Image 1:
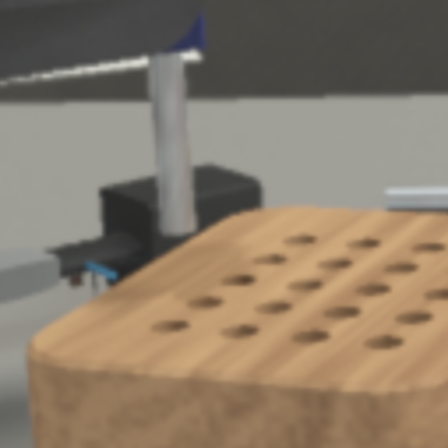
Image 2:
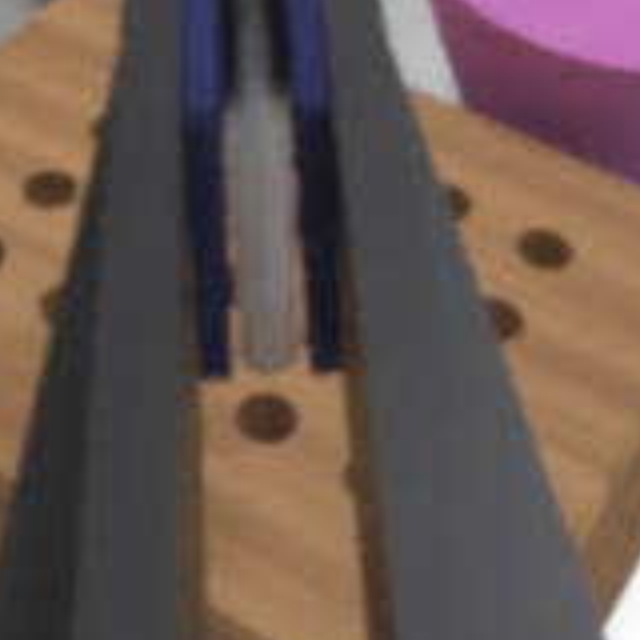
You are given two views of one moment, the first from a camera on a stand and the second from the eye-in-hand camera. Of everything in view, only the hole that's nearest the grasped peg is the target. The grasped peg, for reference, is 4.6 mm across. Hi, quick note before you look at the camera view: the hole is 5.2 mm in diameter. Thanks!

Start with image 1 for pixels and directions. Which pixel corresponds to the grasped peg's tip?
(178, 231)
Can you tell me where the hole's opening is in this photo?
(205, 303)
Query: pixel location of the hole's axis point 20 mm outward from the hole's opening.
(195, 158)
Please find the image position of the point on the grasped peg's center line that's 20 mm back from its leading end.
(167, 83)
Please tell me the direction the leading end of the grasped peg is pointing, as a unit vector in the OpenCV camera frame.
[0.07, 1.00, 0.05]
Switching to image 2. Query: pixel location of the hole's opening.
(266, 418)
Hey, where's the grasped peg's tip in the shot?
(270, 351)
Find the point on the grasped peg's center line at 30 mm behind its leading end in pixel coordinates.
(252, 34)
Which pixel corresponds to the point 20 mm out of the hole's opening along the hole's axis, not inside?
(279, 226)
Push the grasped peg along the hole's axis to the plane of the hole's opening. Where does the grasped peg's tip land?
(263, 447)
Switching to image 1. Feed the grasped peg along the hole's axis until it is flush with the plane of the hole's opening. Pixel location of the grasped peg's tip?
(183, 304)
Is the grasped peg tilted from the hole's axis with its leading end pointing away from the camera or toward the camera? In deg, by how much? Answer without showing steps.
toward, 5°
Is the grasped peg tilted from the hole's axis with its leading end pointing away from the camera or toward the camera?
toward
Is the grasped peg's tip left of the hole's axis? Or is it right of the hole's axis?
left
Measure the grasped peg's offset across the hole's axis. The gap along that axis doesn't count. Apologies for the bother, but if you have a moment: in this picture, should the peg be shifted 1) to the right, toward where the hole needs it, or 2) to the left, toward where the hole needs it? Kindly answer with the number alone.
1
